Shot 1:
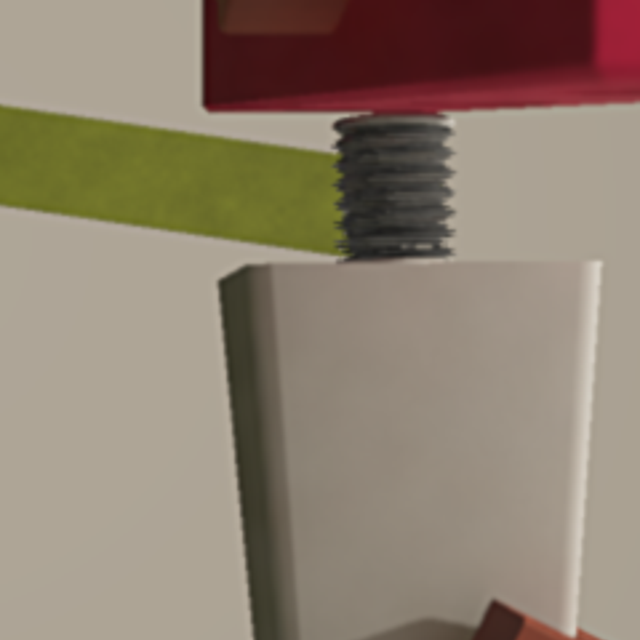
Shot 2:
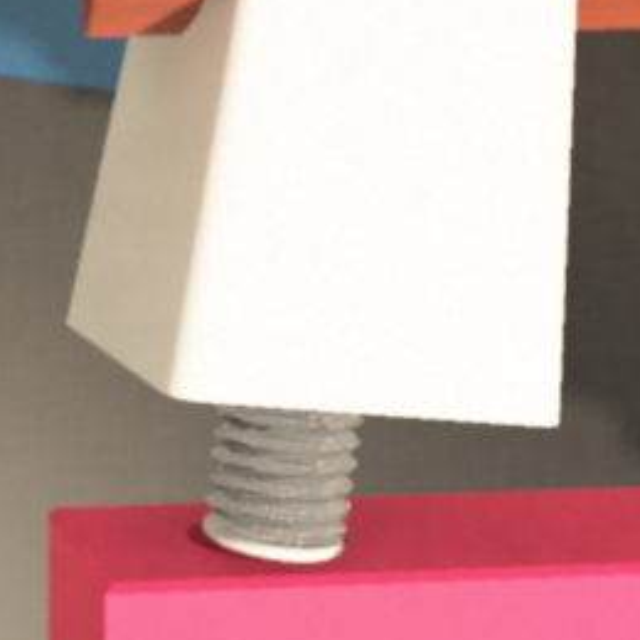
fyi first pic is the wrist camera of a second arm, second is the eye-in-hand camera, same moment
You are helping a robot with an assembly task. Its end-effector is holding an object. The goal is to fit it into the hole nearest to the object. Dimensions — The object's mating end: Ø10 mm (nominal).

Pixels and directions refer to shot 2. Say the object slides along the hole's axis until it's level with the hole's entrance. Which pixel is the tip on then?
[271, 550]

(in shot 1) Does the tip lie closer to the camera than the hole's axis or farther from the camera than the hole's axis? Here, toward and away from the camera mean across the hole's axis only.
Farther

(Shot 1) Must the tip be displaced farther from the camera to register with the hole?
No

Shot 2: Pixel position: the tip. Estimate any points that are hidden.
[272, 541]

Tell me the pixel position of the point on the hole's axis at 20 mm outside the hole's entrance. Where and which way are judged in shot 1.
[349, 359]

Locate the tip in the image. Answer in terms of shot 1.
[392, 119]

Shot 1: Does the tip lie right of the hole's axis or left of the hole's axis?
Right

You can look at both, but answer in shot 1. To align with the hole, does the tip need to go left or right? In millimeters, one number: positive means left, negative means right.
3.3

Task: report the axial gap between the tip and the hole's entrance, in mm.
0.7 mm

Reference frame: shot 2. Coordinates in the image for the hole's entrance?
[266, 536]

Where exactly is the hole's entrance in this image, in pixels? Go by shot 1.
[351, 111]

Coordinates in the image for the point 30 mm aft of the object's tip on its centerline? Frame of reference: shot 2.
[329, 114]

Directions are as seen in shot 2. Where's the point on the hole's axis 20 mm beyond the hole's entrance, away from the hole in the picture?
[270, 260]

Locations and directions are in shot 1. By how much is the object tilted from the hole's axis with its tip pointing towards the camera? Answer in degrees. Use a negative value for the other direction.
-6

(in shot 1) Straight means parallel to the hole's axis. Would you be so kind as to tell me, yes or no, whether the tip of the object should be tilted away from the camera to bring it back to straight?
No

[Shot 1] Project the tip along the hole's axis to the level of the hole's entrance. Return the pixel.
[392, 111]

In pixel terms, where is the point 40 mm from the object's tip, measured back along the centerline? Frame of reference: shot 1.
[403, 620]

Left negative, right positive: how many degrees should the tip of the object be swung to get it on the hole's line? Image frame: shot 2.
6°

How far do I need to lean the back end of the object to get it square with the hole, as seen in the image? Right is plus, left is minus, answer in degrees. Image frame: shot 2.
-6°
